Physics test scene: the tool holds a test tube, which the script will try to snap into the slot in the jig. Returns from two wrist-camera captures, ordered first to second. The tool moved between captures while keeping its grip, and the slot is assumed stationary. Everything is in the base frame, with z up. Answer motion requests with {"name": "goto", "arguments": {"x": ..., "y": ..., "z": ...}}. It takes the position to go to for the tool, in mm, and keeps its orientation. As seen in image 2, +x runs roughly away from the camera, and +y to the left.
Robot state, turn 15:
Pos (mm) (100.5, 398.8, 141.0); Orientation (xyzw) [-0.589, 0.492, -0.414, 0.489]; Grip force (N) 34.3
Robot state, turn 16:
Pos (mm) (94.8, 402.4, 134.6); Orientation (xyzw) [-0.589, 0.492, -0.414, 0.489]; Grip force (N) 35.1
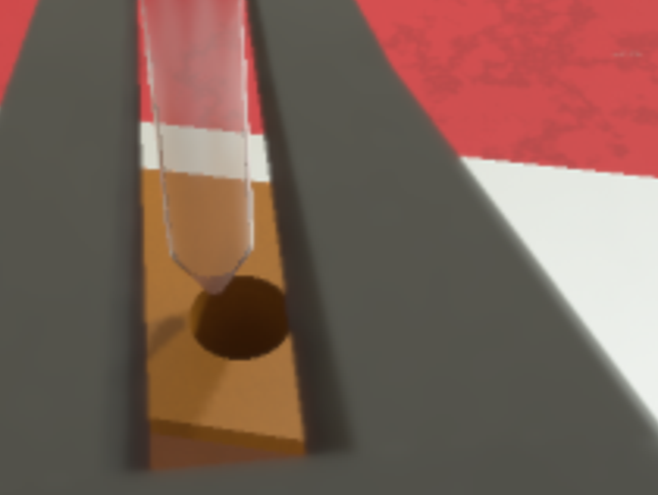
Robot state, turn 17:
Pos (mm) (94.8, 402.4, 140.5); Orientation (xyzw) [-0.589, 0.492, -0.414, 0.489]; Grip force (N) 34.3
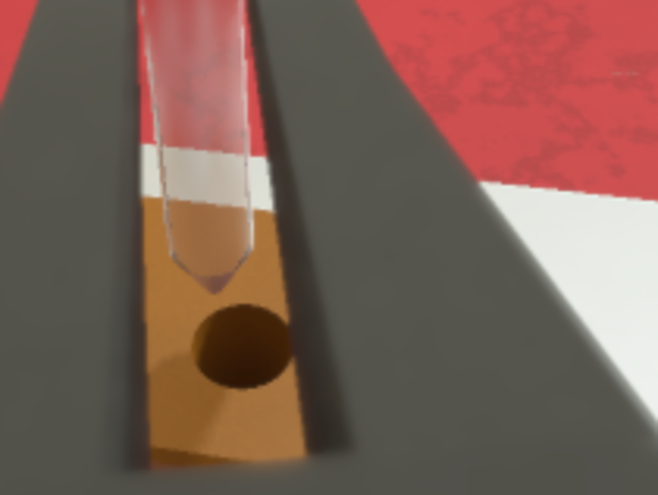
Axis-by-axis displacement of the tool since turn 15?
(-5.7, 3.6, -0.5)
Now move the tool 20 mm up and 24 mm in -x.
{"name": "goto", "arguments": {"x": 70.8, "y": 402.4, "z": 160.5}}
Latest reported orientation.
[-0.589, 0.492, -0.414, 0.489]
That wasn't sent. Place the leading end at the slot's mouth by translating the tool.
{"name": "goto", "arguments": {"x": 93.2, "y": 398.8, "z": 130.5}}
